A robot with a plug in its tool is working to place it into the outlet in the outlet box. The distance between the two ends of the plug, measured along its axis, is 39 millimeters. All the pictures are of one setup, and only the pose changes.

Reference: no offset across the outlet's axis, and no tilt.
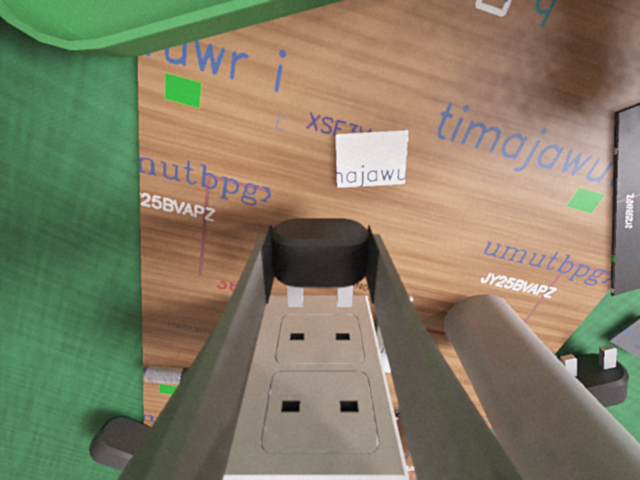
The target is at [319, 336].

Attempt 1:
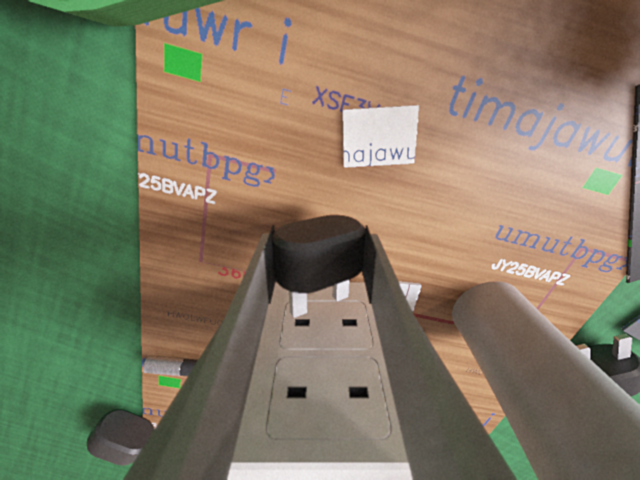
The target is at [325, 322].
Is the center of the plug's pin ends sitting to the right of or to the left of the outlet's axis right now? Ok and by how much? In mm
left, 2.8 mm
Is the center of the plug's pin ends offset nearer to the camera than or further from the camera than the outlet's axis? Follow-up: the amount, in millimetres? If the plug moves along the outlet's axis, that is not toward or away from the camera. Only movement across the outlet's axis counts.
further, 1.3 mm
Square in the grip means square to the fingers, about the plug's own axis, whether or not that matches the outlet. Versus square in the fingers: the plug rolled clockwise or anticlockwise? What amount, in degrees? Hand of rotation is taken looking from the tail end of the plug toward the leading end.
anticlockwise, 31°
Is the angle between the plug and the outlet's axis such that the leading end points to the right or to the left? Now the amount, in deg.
0°
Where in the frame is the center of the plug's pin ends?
[319, 305]
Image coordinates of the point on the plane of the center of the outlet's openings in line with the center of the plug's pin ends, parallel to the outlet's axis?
[319, 320]
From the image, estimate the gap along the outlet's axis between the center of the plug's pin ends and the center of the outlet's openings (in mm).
9.2 mm

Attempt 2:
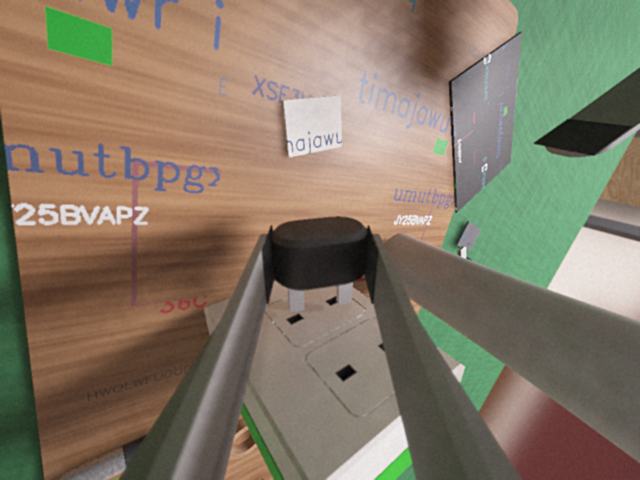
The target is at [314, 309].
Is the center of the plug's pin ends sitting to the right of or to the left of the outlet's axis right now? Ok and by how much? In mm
right, 2.7 mm
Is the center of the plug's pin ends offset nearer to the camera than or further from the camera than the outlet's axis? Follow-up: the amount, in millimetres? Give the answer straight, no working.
nearer, 3.8 mm
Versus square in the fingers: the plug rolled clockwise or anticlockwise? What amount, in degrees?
anticlockwise, 13°
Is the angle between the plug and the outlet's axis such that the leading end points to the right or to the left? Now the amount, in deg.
right, 1°
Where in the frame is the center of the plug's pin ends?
[320, 305]
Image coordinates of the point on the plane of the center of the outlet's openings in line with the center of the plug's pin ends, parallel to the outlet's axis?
[320, 314]
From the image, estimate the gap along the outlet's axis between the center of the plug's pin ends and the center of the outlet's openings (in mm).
5.4 mm

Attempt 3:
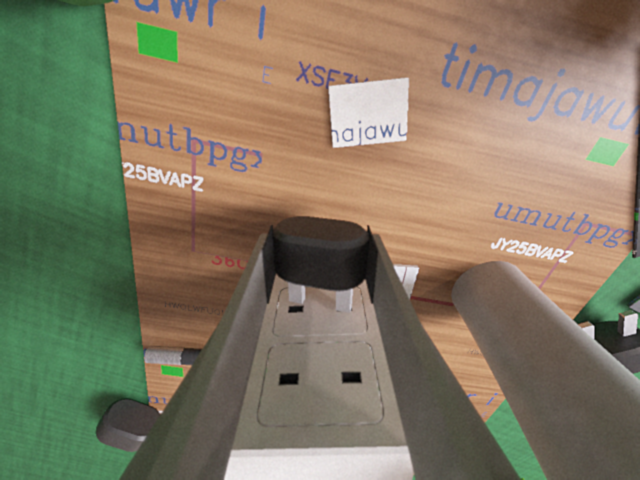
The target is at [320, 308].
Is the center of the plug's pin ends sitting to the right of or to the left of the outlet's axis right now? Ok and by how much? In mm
0.0 mm
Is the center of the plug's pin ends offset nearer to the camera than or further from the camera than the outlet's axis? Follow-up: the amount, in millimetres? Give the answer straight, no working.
further, 0.3 mm
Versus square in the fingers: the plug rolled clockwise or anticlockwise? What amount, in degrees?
clockwise, 17°
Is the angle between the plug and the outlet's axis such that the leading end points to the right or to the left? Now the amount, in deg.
left, 2°
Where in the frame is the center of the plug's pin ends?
[319, 304]
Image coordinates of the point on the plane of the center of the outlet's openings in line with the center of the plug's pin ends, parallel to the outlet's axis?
[320, 307]
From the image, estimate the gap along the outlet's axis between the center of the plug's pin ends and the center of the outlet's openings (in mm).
1.8 mm

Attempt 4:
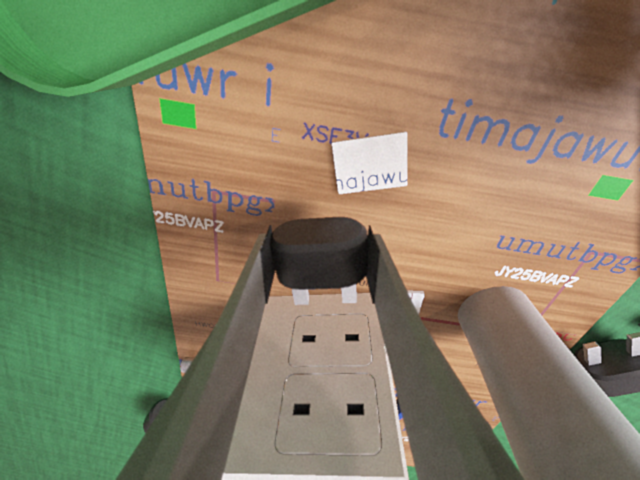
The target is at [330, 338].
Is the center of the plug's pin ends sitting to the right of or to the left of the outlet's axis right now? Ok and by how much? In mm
left, 0.1 mm
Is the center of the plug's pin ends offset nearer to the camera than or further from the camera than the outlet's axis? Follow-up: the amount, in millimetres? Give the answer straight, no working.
further, 0.1 mm
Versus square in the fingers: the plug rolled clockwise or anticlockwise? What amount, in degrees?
clockwise, 3°
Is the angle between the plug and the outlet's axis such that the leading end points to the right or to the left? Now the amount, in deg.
0°
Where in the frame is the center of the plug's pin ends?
[325, 301]
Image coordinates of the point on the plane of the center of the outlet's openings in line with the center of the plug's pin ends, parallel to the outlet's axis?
[330, 338]
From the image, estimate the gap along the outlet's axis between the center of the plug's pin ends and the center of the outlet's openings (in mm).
25.4 mm

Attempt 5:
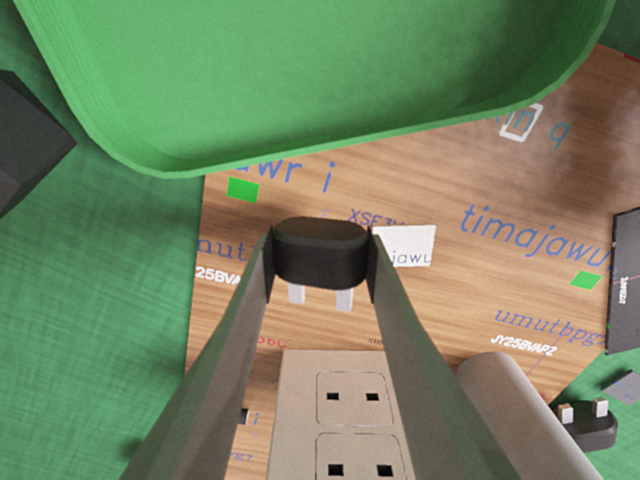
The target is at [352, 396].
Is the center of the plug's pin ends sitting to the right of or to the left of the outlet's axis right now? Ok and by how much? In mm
left, 19.4 mm
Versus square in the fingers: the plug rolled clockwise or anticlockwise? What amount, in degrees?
clockwise, 14°
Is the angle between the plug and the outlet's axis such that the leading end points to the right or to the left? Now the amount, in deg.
right, 1°
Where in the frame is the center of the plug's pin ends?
[320, 304]
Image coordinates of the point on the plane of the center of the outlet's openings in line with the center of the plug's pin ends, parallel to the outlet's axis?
[317, 395]
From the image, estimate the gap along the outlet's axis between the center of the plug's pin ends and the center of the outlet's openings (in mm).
63.9 mm
